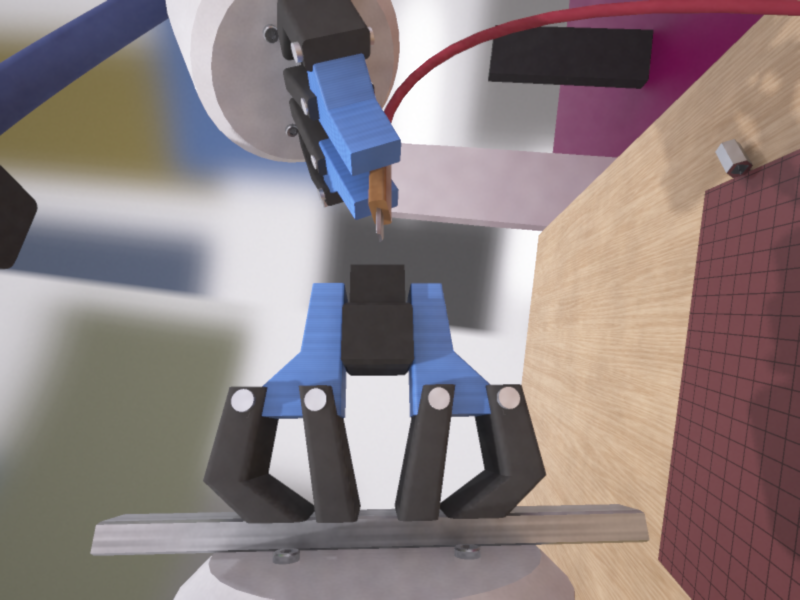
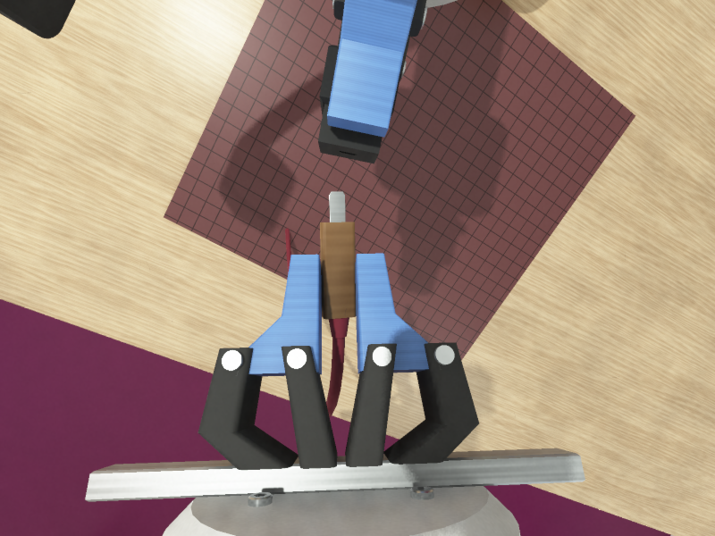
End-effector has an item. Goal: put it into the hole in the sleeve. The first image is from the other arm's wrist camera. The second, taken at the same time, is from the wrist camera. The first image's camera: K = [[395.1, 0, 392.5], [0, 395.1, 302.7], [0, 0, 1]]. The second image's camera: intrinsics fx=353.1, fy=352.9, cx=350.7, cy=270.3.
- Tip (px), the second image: (336, 191)
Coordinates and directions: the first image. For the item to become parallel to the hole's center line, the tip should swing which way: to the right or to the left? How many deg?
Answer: Right, 1 deg
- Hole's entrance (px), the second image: (347, 153)
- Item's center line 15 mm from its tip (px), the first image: (380, 196)
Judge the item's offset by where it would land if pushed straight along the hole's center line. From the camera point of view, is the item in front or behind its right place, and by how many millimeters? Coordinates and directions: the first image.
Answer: In front, 1.1 mm
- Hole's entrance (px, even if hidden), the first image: (377, 277)
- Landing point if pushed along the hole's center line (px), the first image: (380, 275)
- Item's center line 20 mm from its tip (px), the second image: (337, 261)
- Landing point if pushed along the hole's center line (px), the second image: (344, 153)
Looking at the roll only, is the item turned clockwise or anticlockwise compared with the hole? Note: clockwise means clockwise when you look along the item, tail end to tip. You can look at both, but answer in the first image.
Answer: Clockwise
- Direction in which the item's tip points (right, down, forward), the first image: [0.01, 0.86, -0.51]
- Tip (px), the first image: (379, 237)
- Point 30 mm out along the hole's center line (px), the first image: (377, 179)
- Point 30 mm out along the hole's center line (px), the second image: (328, 257)
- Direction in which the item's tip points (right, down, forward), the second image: [-0.01, -0.99, -0.11]
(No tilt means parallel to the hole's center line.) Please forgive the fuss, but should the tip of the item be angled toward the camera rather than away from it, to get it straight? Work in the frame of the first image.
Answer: No
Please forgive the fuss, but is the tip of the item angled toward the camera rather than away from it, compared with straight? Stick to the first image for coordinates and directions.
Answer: Yes
